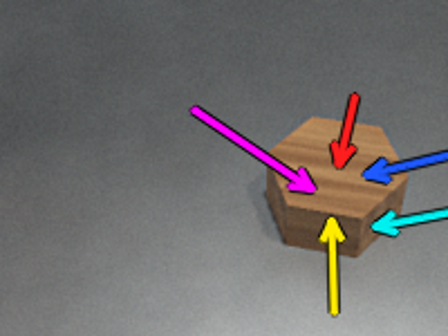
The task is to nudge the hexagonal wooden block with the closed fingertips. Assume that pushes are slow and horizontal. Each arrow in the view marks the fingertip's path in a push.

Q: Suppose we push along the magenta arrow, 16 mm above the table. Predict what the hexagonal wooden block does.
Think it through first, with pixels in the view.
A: The push goes from (194, 110) to (311, 188).
In the view, it goes mostly right.
The center of mass is at (334, 186). Projected to the push's height, it's at (334, 179).
The push's line passes below the center of mass.
Pushing right, below the center of mass, turns it counterclockwise.
Answer: It slides, and turns counterclockwise by about 30° (seen from above).
